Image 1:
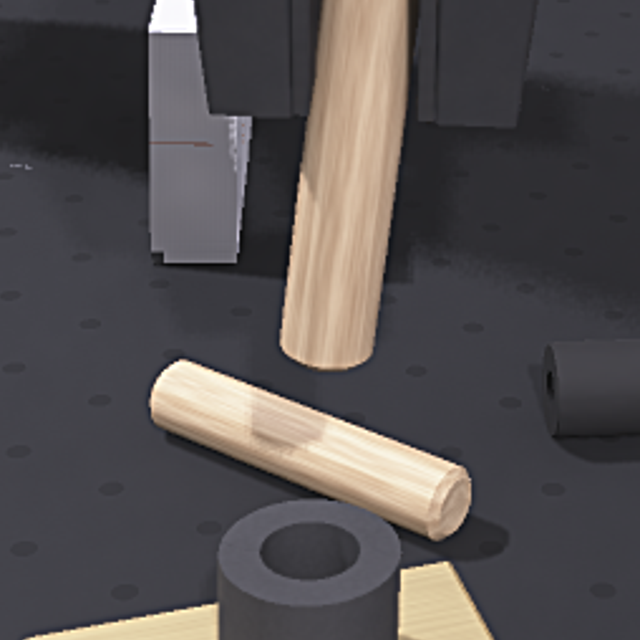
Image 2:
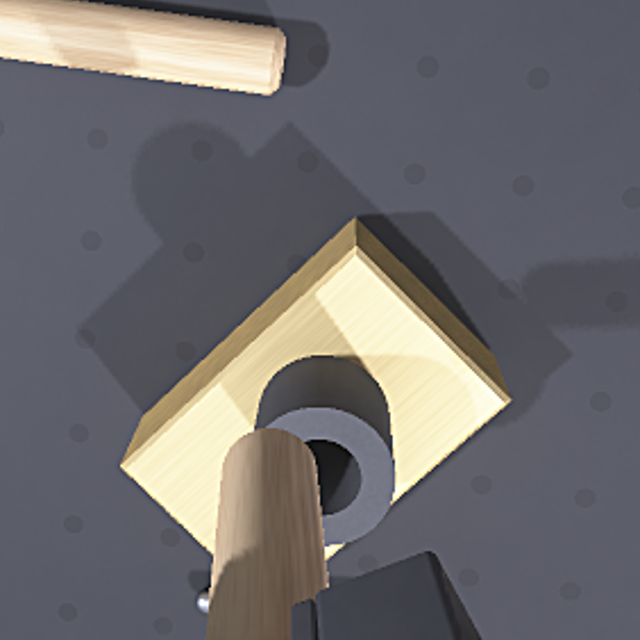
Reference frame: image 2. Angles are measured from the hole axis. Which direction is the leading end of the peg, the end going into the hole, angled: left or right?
left

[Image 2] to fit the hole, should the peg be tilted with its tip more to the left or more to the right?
right

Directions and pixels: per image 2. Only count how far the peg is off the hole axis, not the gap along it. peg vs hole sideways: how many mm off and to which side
7 mm, left

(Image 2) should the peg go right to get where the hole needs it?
yes

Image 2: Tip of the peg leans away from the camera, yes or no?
Yes

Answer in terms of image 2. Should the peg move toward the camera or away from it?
away
